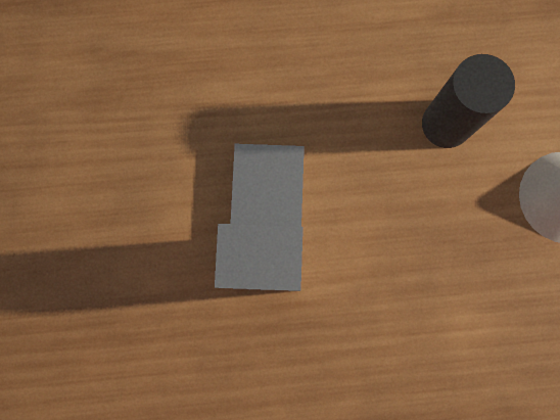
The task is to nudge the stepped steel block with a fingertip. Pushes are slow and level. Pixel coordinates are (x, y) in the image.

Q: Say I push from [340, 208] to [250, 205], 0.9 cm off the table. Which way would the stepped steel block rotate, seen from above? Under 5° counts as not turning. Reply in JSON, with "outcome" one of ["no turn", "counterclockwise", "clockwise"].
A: {"outcome": "counterclockwise"}
